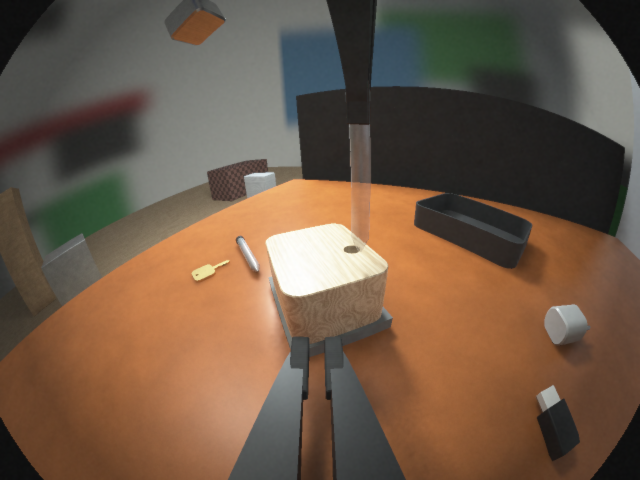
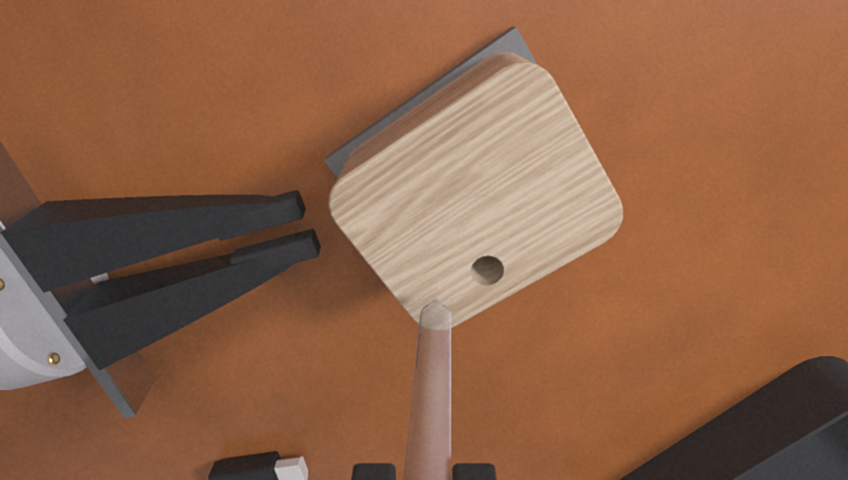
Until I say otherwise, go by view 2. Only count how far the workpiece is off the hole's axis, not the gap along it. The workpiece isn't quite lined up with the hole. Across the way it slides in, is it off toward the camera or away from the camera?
away
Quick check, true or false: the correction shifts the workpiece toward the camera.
True
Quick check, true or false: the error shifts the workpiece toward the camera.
False
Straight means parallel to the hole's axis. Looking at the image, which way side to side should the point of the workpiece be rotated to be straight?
Left
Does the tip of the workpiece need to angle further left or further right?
Further left
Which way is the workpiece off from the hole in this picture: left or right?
left
